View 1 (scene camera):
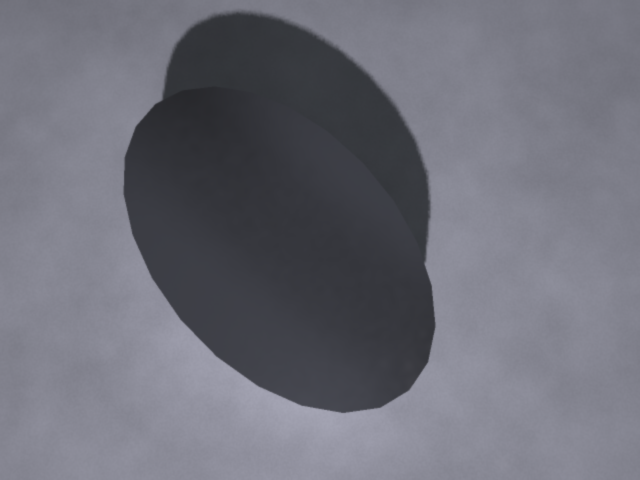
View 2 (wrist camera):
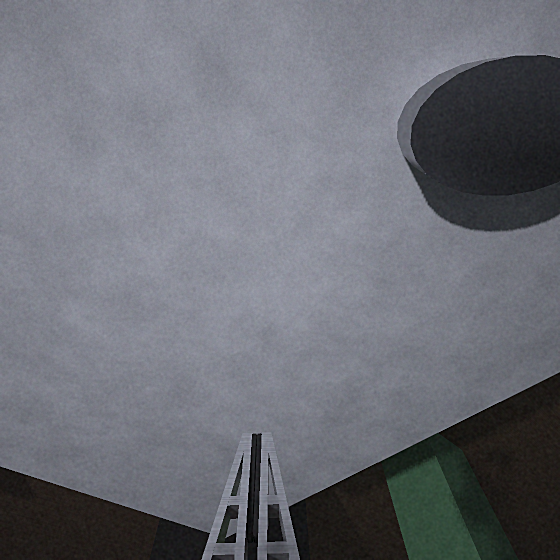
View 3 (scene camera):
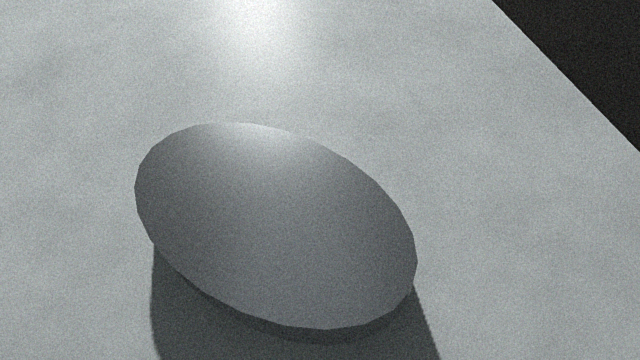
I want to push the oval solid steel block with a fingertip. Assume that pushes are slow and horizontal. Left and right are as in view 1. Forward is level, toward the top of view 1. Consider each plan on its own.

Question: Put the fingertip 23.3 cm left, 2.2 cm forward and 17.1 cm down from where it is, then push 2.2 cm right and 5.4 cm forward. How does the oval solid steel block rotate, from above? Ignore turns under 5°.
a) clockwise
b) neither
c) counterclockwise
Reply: a

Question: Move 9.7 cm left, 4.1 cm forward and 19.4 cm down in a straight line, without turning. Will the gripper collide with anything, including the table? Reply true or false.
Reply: true

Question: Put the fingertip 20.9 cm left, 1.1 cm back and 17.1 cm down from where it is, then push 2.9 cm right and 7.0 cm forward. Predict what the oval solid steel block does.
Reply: It slides along with almost no turn.
